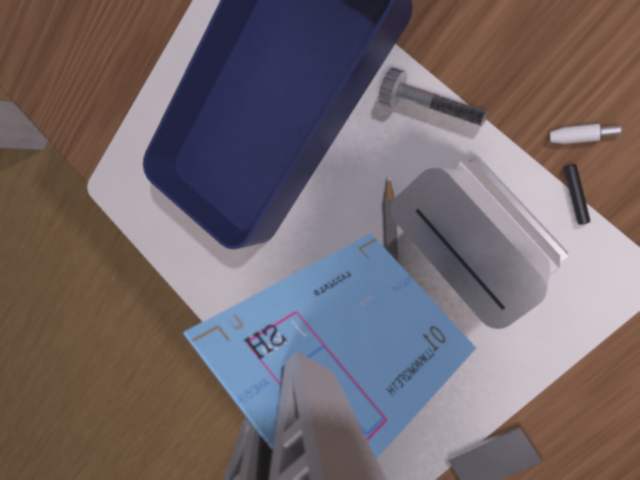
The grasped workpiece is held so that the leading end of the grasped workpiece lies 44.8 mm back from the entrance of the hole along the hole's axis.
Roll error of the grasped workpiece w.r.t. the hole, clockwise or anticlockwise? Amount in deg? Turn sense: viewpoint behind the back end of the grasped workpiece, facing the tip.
3° anticlockwise

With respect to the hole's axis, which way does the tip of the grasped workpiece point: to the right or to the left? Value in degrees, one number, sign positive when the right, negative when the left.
14

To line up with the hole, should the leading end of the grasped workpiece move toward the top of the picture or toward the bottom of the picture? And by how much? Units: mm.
4.8 mm up

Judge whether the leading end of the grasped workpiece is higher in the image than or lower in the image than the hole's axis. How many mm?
4.8 mm lower

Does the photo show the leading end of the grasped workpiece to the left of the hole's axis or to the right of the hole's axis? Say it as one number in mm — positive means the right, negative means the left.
-5.1

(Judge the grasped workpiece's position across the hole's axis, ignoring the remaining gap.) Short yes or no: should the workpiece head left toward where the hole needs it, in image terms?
No

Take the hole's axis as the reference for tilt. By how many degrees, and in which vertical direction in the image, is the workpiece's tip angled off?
12° up

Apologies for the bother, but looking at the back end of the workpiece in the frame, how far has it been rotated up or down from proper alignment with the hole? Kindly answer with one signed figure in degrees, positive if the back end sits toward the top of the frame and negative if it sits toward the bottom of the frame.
-12°
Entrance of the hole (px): (459,258)
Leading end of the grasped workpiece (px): (421,289)
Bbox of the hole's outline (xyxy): [415, 209, 504, 309]
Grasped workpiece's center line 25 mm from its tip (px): (384,317)
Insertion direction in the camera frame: [0.42, -0.12, 0.90]
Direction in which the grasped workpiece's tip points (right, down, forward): [0.61, -0.30, 0.73]
